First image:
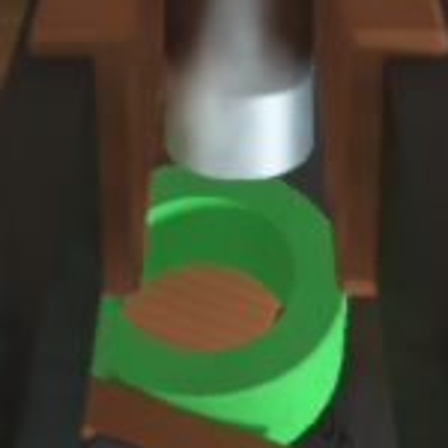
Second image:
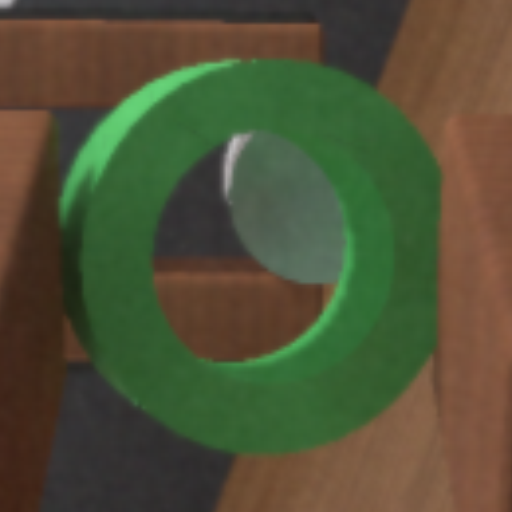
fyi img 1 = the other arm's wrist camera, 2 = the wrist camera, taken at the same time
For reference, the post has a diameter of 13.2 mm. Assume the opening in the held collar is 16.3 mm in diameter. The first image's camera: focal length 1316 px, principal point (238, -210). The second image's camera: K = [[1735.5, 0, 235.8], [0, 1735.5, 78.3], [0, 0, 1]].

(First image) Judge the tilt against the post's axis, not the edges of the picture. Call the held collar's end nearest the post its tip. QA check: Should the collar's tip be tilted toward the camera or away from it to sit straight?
The tip should be tilted 18.4° away from the camera.
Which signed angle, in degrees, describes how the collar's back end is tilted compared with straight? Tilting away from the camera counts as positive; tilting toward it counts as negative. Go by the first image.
+18.4°
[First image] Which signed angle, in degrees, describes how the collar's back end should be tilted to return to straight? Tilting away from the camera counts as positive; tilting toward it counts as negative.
-18.4°
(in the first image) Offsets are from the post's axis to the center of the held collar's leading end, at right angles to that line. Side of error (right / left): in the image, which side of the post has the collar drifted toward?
Left
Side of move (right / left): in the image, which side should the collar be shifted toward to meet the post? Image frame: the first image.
Right
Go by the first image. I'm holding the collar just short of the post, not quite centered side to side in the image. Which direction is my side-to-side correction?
Rightward.
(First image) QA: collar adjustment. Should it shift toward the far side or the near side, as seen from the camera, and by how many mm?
Far side, 5.8 mm
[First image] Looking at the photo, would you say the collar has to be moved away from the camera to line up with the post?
Yes
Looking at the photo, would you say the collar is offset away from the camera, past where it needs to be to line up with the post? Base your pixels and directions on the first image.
No
